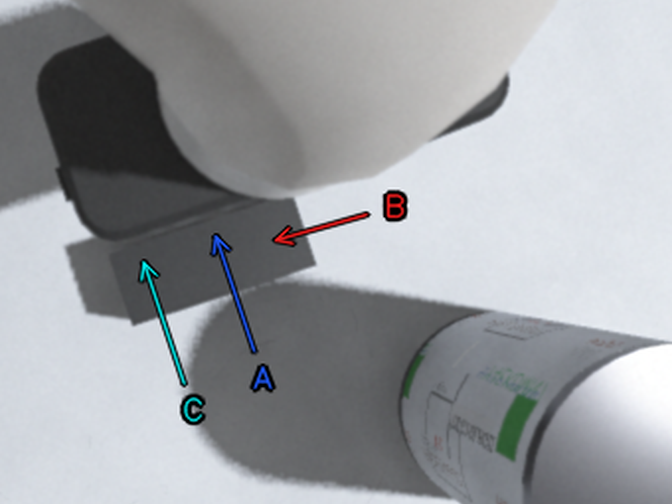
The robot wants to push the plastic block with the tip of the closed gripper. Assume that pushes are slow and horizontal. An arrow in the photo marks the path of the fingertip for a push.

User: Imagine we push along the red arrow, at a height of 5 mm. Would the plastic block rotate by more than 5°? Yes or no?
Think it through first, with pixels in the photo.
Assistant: The push goes from (367, 214) to (275, 240).
In the photo, it goes mostly left.
The center of mass is at (210, 259).
The push's line passes through the center of mass.
Pushing left, through the center of mass, slides it with almost no turn.
Answer: No
